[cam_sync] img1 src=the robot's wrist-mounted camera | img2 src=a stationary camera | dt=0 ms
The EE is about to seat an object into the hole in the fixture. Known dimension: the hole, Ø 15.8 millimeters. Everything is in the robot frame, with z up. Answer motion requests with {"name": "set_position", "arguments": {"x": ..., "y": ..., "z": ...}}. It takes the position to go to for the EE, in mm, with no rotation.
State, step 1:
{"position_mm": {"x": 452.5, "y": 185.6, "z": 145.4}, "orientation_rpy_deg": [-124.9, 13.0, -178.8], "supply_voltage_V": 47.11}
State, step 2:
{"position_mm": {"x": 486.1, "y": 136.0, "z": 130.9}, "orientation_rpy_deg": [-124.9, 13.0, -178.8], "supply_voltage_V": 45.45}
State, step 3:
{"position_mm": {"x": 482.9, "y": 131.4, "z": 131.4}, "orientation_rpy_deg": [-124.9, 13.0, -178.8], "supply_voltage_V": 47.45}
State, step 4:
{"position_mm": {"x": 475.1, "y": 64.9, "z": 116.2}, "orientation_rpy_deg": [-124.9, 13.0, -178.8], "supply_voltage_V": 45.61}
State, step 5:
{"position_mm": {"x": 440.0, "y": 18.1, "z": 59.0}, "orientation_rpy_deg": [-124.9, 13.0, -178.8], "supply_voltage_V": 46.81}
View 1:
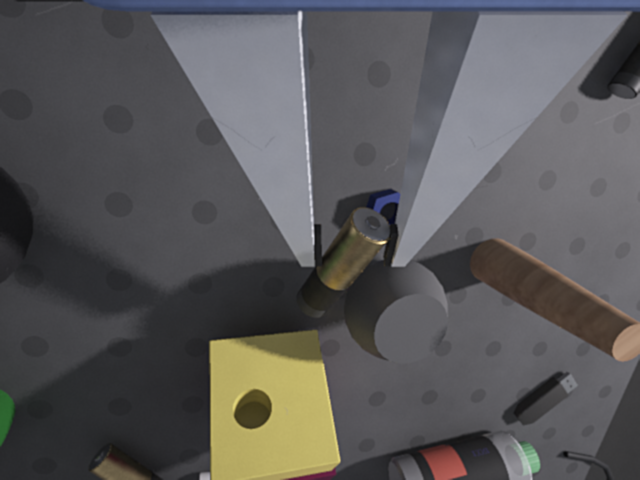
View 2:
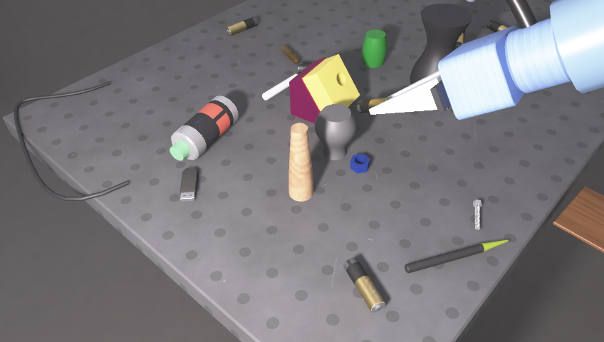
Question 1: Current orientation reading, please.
[-124.9, 13.0, -178.8]
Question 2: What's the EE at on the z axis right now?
59.0 mm
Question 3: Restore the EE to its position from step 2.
{"name": "set_position", "arguments": {"x": 486.1, "y": 136.0, "z": 130.9}}
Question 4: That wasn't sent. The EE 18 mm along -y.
{"name": "set_position", "arguments": {"x": 440.0, "y": 0.1, "z": 59.0}}
